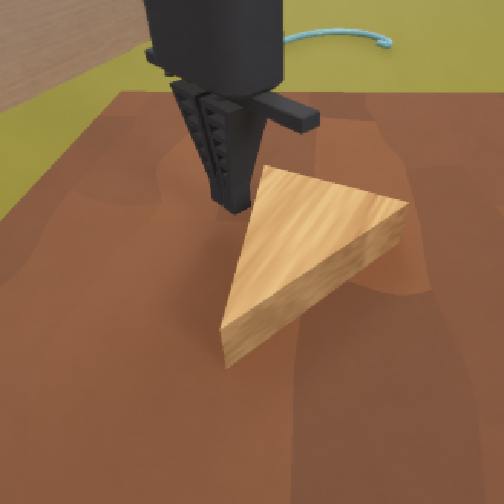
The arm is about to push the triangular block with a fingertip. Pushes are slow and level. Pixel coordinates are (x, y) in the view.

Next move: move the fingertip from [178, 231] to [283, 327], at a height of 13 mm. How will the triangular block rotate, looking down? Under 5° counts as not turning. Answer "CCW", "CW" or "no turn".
CCW
